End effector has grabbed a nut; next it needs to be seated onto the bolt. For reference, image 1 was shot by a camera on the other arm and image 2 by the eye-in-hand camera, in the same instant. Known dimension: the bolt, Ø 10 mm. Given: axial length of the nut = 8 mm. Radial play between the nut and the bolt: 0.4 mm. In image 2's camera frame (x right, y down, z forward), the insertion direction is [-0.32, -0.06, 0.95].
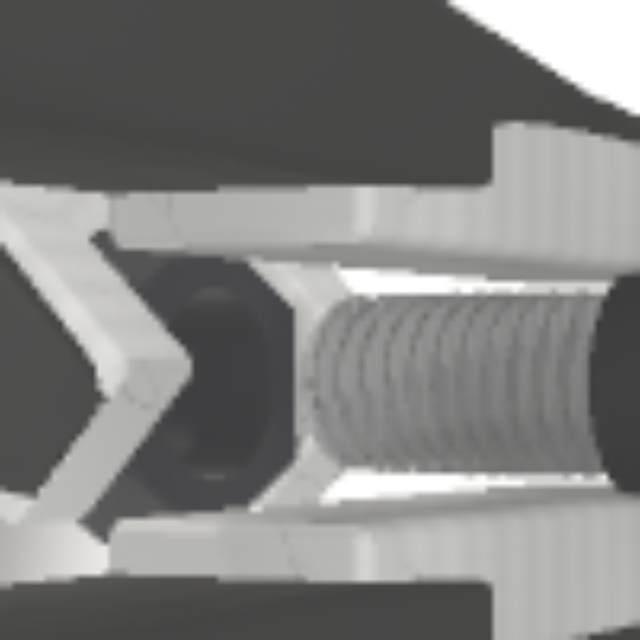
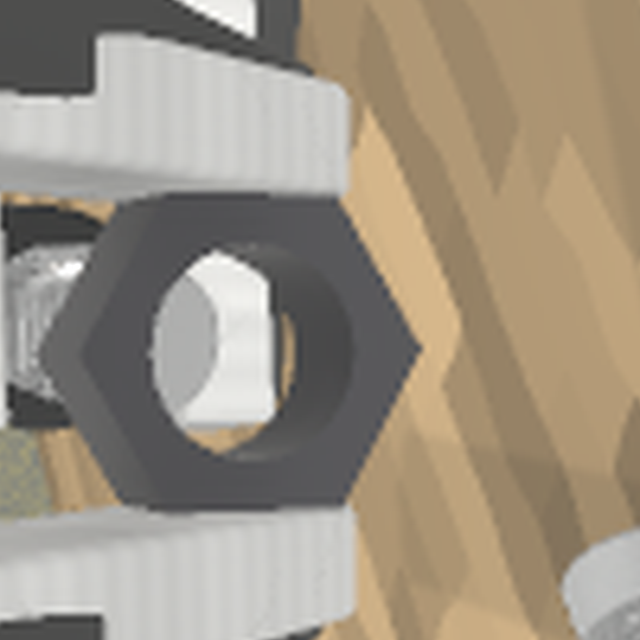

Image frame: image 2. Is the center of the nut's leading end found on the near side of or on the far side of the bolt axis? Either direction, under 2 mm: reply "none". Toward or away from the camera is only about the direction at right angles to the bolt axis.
none

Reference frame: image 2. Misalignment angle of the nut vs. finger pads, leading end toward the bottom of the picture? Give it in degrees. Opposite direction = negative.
0

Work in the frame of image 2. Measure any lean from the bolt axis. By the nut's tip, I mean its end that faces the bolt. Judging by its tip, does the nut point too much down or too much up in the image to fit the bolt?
down

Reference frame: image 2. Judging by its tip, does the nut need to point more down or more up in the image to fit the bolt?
up
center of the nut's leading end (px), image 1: (216, 385)
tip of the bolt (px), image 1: (353, 383)
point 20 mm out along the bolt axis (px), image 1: (89, 383)
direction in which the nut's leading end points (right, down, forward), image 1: [0.88, 0.00, -0.47]
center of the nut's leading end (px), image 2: (199, 352)
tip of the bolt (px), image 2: (142, 340)
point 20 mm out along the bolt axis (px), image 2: (262, 367)
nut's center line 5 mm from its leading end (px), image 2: (230, 352)
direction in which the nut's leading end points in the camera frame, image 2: [-0.32, 0.01, 0.95]
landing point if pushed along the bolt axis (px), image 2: (143, 340)
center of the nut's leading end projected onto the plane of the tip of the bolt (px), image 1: (353, 385)
